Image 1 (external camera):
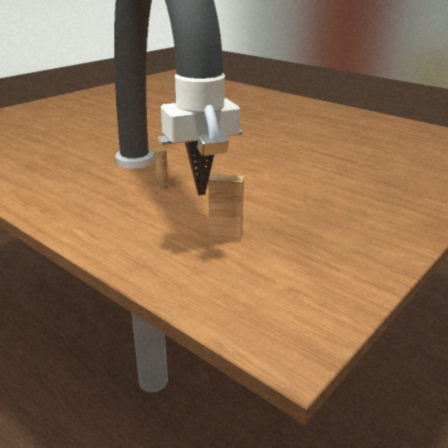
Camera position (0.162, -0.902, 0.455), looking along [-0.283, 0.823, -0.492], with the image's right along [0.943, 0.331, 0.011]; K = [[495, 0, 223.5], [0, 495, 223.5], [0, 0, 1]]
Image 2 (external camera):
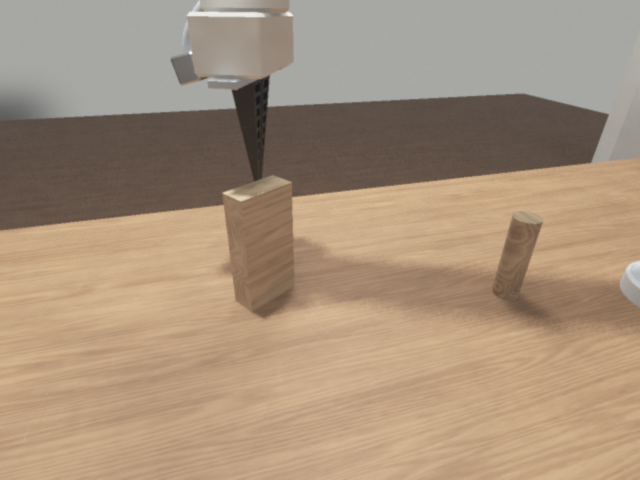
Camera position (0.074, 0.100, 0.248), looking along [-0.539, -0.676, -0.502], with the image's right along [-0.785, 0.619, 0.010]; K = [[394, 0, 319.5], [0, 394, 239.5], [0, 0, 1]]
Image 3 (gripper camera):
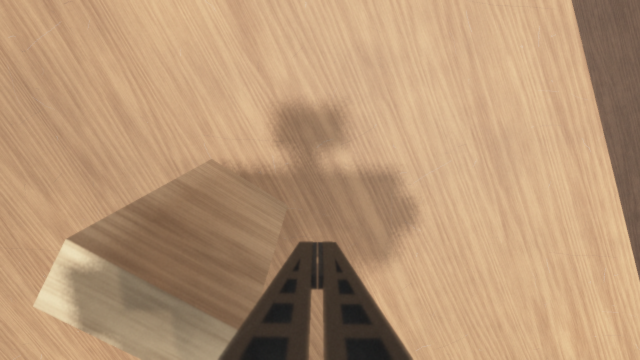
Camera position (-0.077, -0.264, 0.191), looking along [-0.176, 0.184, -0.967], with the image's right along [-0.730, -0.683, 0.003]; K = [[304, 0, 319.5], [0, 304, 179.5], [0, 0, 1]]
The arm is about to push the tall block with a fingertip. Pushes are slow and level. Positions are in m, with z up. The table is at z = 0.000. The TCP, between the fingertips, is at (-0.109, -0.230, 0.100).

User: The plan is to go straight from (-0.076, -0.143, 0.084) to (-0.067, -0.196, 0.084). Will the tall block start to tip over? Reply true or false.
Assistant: true
